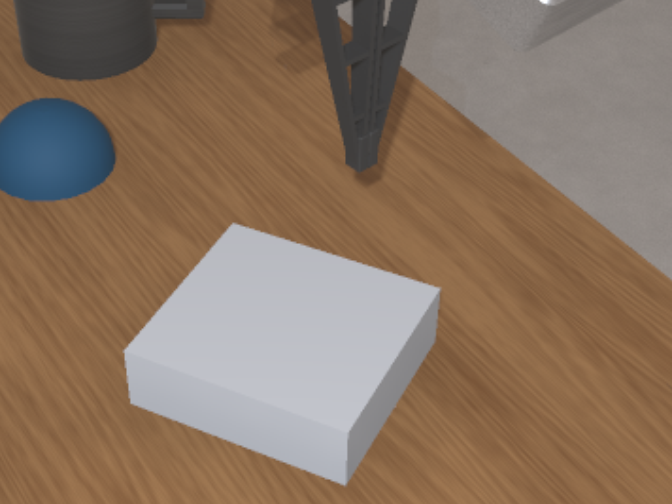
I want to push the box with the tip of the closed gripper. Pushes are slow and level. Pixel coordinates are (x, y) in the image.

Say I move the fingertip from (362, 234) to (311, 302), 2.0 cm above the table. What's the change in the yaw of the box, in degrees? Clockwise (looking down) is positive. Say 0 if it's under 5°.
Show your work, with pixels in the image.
In the image, it goes mostly down.
The center of mass is at (285, 345). Projected to the push's height, it's at (285, 335).
The push's line passes through the center of mass.
Pushing down, through the center of mass, slides it with almost no turn.
Answer: 0
